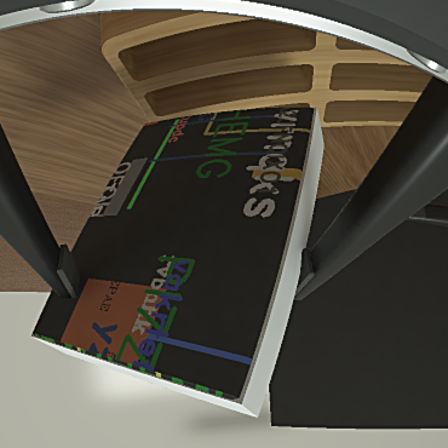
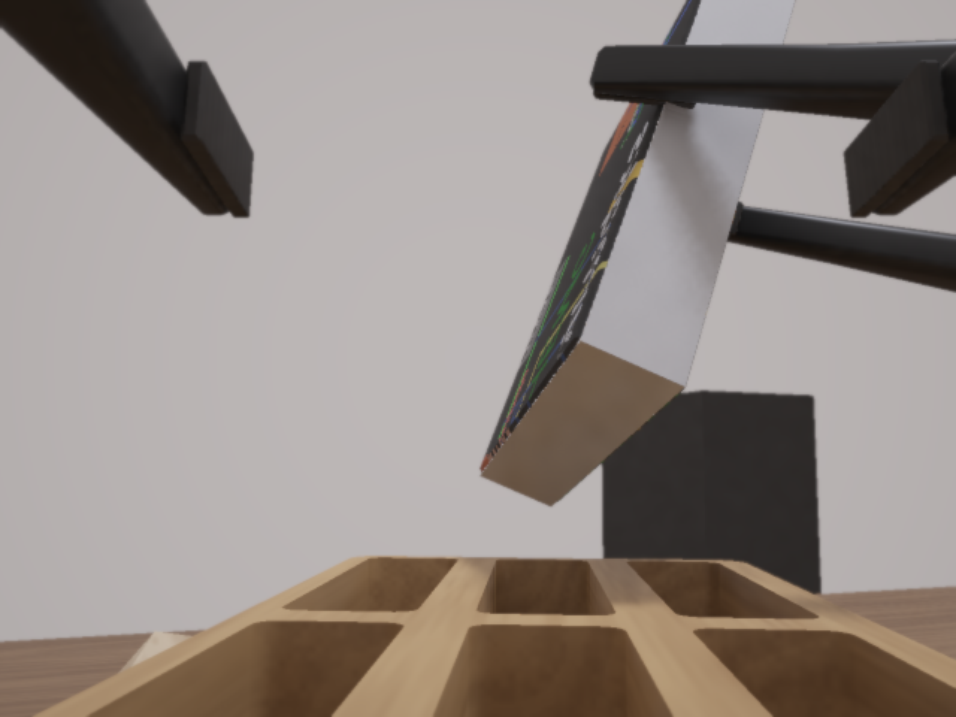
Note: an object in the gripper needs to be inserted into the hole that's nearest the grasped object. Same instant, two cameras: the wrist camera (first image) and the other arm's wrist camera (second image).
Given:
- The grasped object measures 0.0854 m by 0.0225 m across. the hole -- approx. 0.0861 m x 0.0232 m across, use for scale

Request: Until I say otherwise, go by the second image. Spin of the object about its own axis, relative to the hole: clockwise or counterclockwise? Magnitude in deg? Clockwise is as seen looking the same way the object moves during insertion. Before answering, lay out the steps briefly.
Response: Across its leading end, its midline runs from (520, 422) to (604, 459)
Matched to the hole, that would run from (518, 425) to (607, 455)
So it's rolled about 13° counterclockwise
=> counterclockwise, 13 degrees

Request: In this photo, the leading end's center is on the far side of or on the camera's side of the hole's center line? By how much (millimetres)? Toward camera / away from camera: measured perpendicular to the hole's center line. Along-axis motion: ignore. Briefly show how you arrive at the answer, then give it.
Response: The second image: leading end at (562, 440), hole at (543, 580)
The first image: leading end at (228, 129), hole at (230, 87)
Let g be the gap along the axis, d the offset away from the second image's camera, and s the offset to the right in the second image
s ≈ 4.2 mm
In the second image it looks 30.2 mm out along the axis: 0.99 g + 0.12 d = 30.2
In the first image it looks -6.4 mm across the axis (right is positive): -1.0 d + 0.06 s = -6.4
Solving: g = 29.7 mm, d = 6.7 mm
=> far side, 6.7 mm

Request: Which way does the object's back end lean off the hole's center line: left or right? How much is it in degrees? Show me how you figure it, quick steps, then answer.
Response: Leading end at (562, 440)
50 mm back along its center line: (623, 265)
If it were straight, that would be at (561, 220)
The difference has a component of 65.1 px right
At about 4.25 px/mm, that's 65.1 / 4.25 = 15.3 mm
Its back end leans asin(15.3 / 50) = 18° that way, so its leading end points left
=> right, 18 degrees

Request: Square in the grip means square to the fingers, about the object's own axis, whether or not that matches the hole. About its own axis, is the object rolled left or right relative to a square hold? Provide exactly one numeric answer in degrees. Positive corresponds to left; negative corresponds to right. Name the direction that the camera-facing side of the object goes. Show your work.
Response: Across its leading end, its midline runs from (520, 422) to (604, 459)
Square in the fingers, that would run from (519, 431) to (606, 449)
So it's rolled about 29° right
=> -29

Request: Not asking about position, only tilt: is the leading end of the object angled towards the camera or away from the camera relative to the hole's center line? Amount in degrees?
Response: towards, 24 degrees

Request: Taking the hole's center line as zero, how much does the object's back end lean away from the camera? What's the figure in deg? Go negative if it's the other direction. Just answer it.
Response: +24
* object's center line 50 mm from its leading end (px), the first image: (194, 206)
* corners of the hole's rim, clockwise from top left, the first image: (142, 93), (314, 63), (311, 91), (156, 117)
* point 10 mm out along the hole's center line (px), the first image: (234, 101)
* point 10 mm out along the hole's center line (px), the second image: (543, 532)
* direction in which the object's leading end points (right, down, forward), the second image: [-0.34, 0.82, -0.45]
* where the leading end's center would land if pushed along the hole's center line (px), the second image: (563, 577)
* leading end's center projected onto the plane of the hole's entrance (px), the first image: (216, 85)
